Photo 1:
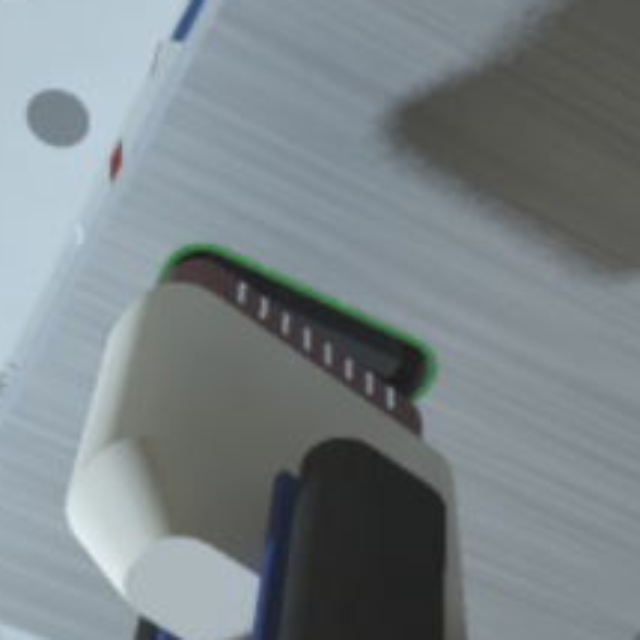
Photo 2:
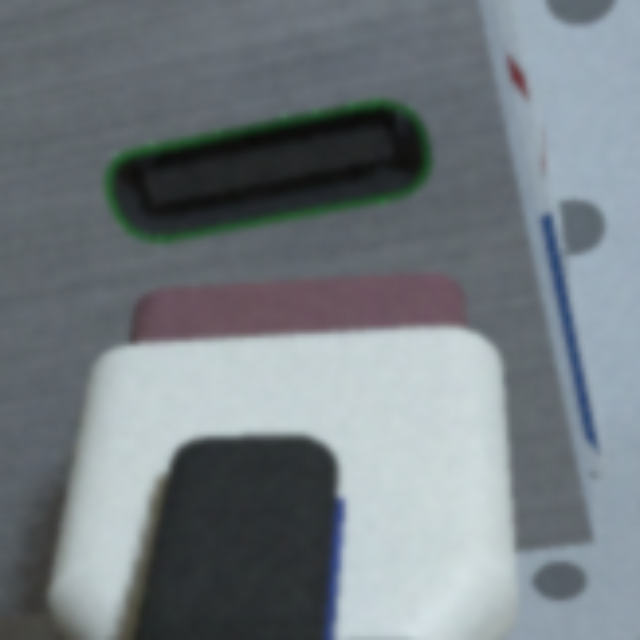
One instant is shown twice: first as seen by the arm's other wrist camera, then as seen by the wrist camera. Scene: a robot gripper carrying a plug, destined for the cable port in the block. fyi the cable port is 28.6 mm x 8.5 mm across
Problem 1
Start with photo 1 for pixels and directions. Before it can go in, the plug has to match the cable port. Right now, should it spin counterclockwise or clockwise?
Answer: counterclockwise
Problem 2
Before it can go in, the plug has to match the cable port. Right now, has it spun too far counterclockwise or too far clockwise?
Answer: clockwise
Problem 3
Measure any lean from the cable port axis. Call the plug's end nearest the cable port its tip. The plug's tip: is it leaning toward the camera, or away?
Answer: away
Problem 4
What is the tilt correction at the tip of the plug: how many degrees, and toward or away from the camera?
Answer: 7° toward the camera
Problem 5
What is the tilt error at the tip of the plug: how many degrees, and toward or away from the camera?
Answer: 7° away from the camera
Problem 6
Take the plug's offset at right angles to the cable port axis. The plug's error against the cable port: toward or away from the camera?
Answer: Toward
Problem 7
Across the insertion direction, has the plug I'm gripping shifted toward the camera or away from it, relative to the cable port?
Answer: It has shifted toward the camera.
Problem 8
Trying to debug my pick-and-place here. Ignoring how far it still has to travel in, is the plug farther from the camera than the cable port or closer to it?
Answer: Closer
